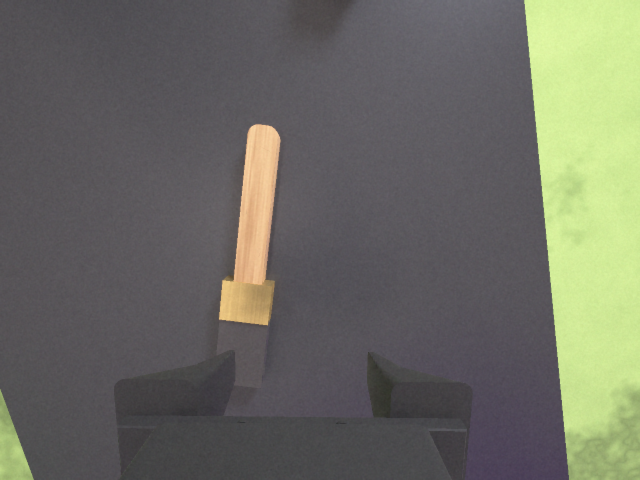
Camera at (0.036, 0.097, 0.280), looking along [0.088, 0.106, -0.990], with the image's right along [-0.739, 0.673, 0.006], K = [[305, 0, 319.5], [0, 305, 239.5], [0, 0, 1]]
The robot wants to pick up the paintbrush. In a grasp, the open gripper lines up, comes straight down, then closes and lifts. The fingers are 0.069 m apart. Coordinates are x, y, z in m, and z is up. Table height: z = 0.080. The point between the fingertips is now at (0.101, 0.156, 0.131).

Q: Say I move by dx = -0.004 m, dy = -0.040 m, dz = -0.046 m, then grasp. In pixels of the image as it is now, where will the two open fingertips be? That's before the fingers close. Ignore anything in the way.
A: (215, 281) and (320, 283)

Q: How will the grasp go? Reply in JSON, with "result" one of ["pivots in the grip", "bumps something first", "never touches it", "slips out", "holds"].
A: {"result": "holds"}

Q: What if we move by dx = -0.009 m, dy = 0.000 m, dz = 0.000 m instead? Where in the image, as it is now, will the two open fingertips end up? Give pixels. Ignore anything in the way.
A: (247, 354) and (380, 355)

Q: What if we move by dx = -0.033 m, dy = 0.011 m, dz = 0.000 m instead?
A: (296, 340) and (429, 341)

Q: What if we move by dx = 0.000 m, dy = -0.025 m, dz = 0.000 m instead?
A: (201, 332) and (335, 333)

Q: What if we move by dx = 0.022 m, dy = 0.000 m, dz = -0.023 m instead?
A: (219, 367) and (333, 368)
